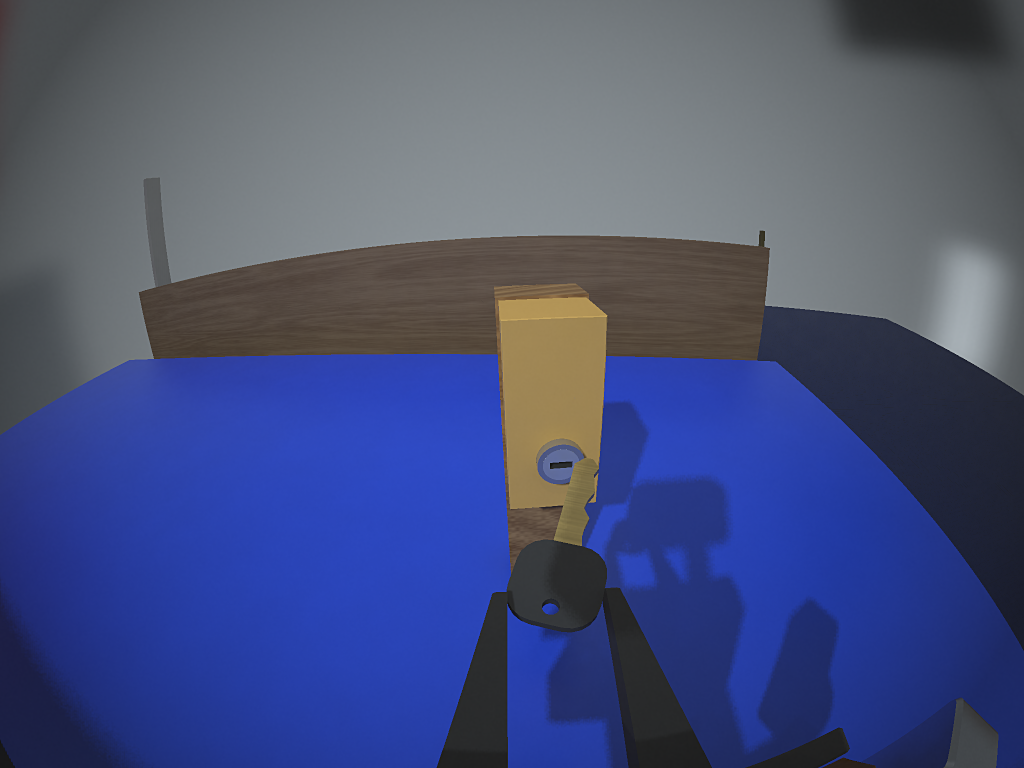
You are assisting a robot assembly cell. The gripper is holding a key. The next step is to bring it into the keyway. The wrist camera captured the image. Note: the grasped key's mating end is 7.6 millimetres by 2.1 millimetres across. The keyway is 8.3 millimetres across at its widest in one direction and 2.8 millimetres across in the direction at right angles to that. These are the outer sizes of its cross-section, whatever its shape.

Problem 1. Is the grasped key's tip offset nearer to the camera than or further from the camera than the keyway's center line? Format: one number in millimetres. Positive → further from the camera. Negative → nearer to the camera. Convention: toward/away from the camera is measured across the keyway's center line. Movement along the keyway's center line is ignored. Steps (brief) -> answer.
Tip at [588, 460], keyway at [561, 465]
Gap along the axis ≈ 24.6 mm
Pushed straight in, it lands at [573, 421]
Its miss has a component of 37.3 px nearer to the camera
Scale that way ≈ 2.34 px/mm
Offset = 37.3 / 2.34 = 15.9 mm
Answer: -15.9

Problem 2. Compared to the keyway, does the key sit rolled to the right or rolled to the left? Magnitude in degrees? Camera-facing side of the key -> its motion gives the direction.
Right, 3°

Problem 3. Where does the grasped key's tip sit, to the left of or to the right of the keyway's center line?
Right

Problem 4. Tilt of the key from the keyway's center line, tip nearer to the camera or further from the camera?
Nearer
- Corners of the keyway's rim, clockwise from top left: [550, 462], [572, 461], [572, 467], [549, 469]
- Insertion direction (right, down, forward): [-0.05, -0.39, 0.92]
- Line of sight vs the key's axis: 48°
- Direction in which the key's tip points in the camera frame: [0.30, -0.58, 0.76]
